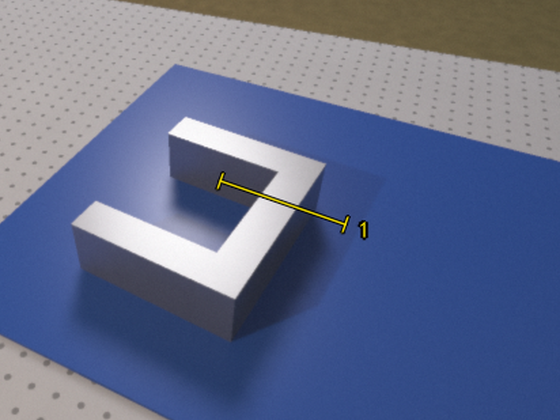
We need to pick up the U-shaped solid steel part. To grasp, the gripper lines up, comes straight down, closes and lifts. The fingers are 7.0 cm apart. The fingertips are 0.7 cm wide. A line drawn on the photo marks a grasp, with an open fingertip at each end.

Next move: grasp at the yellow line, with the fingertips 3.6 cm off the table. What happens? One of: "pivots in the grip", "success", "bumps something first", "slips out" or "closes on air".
closes on air
